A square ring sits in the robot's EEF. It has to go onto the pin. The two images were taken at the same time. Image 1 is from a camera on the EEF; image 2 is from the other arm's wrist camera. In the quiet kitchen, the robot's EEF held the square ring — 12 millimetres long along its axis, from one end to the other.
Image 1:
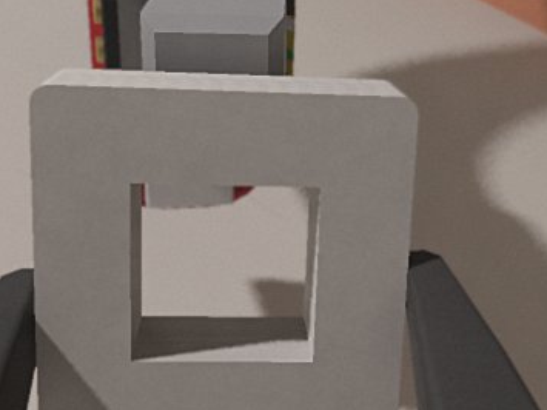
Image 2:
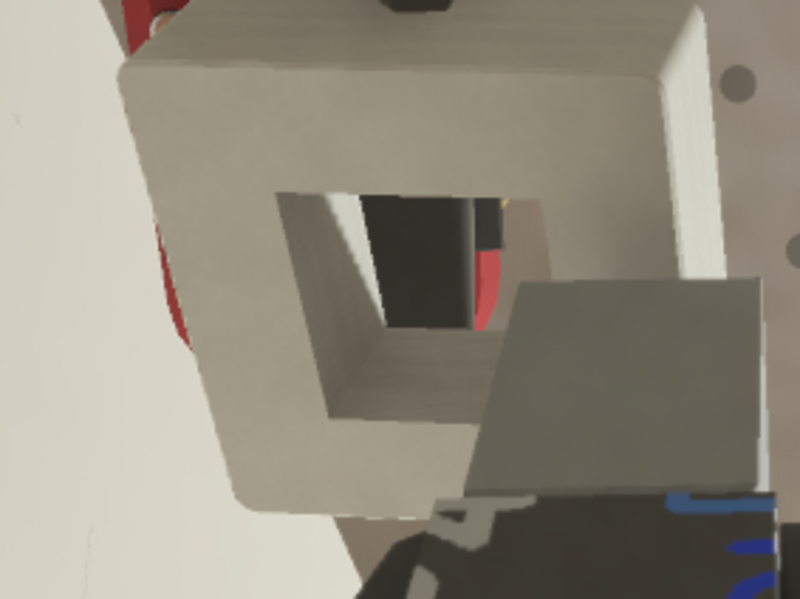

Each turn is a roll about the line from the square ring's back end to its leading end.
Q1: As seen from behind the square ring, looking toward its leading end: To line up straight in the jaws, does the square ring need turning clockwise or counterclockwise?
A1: Counterclockwise
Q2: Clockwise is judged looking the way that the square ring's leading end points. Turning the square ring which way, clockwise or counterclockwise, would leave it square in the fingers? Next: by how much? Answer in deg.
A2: 5° counterclockwise
